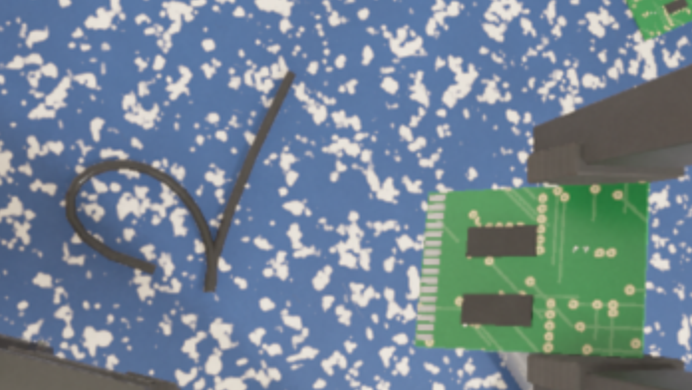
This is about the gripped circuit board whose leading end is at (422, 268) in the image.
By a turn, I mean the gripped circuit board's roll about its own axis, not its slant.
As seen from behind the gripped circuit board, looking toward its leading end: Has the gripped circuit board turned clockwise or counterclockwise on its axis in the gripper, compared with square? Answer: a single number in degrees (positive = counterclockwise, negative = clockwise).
-13.4
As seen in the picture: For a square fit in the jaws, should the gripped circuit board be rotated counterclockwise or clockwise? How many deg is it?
counterclockwise, 13.4°
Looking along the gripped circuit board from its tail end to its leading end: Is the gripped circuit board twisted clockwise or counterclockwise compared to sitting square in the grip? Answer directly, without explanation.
clockwise
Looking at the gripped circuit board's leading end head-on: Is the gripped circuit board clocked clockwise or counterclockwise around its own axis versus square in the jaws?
counterclockwise
